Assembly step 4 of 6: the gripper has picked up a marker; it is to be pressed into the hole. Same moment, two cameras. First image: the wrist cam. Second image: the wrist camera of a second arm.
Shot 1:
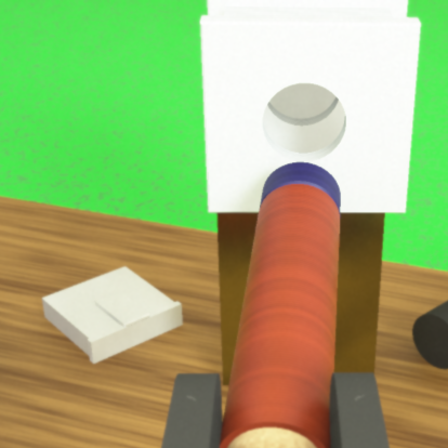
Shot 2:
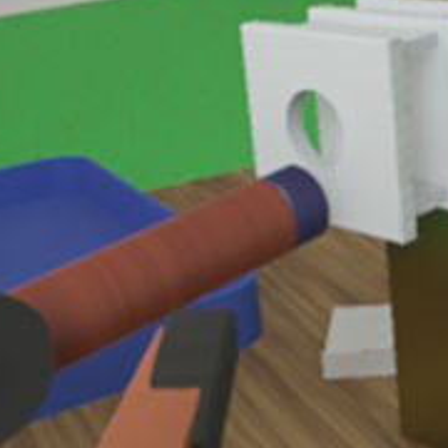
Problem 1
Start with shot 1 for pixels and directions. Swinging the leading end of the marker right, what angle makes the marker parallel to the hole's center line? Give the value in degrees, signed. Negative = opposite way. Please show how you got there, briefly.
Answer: Leading end at [301, 193]
50 mm back along its center line: [282, 374]
If it were straight, that would be at [310, 349]
The difference has a component of 29.7 px left
At about 6.99 px/mm, that's 29.7 / 6.99 = 4.2 mm
Its back end leans asin(4.2 / 50) = 5° that way, so its leading end points right
So: -5

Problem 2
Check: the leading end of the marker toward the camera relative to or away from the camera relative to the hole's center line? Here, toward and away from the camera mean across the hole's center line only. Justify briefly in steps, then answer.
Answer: Shot 1: leading end at [301, 193], hole at [304, 123]
Shot 2: leading end at [307, 199], hole at [314, 129]
Let g be the gap along the axis, d the offset away from shot 1's camera, and s the offset to the right in shot 1
s ≈ -1.3 mm
In shot 1 it looks 13.0 mm out along the axis: 0.37 g + 0.93 d + 0.01 s = 13.0
In shot 2 it looks 5.5 mm out along the axis: 0.76 g + 0.19 d - 0.63 s = 5.5
Solving: g = 3.0 mm, d = 12.8 mm
So: away
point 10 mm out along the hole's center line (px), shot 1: [305, 144]
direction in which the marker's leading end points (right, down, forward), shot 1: [0.05, -0.59, 0.81]
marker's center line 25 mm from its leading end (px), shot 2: [197, 252]
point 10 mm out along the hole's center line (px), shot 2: [274, 143]
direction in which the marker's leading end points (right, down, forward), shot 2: [0.71, -0.31, 0.63]
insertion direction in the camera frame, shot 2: [0.66, -0.23, 0.71]
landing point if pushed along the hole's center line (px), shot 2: [319, 194]
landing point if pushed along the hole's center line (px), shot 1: [301, 186]

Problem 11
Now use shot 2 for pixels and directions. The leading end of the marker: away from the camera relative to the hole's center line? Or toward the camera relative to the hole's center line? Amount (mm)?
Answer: 5.3 mm away

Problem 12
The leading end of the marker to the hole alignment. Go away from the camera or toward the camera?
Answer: toward
